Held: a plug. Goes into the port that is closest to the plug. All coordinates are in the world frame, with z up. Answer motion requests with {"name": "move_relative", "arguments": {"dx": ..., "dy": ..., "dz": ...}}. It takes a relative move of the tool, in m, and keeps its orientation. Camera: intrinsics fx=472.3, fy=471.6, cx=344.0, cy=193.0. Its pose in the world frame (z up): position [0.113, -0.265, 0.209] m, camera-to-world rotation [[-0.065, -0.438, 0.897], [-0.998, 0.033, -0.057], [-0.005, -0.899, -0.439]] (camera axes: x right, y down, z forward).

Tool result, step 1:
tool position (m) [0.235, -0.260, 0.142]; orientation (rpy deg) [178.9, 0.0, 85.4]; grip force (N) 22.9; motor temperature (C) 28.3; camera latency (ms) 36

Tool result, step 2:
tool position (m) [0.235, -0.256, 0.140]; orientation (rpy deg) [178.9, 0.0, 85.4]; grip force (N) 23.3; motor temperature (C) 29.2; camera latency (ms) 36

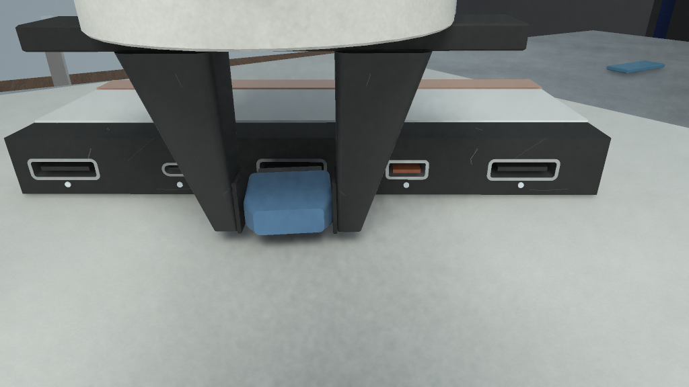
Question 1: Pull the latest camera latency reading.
36 ms

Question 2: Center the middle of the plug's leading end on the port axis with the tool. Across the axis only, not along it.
{"name": "move_relative", "arguments": {"dx": 0.000, "dy": 0.000, "dz": 0.000}}
